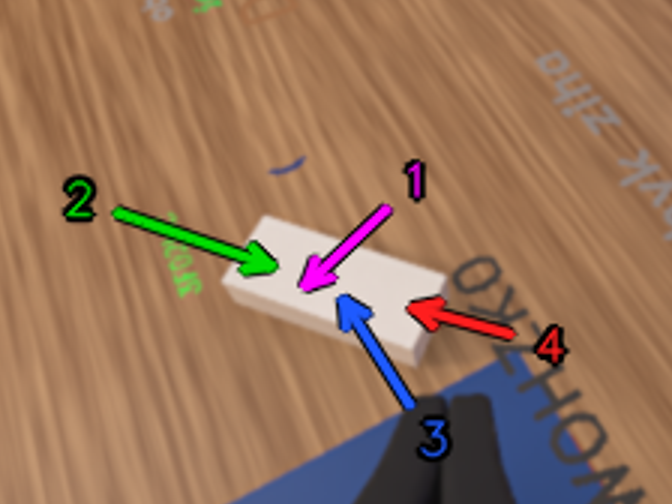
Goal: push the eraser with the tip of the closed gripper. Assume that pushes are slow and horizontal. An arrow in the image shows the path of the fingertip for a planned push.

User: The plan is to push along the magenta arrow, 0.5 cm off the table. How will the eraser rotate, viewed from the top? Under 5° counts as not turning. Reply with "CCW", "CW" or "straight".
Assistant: CCW
